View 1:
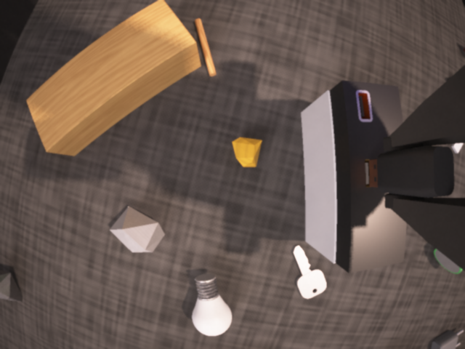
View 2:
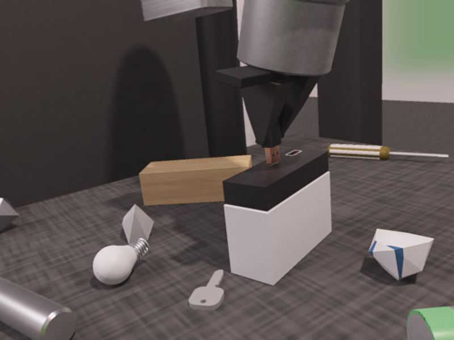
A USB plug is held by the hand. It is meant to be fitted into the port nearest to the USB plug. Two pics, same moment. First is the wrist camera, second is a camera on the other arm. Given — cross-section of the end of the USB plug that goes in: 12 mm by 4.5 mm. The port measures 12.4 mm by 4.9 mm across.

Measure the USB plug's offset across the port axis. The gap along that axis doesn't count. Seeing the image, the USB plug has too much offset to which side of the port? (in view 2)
The right
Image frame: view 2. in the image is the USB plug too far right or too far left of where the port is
too far right
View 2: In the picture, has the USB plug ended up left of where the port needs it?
No
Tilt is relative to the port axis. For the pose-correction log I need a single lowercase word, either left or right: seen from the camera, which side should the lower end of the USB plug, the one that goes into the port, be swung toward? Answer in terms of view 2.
left
